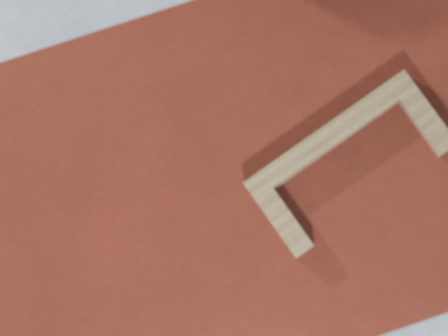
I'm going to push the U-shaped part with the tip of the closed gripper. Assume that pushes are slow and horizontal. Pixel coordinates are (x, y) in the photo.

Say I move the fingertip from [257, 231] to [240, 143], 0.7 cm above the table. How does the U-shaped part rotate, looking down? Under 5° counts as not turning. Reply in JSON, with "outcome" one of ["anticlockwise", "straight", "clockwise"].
{"outcome": "clockwise"}
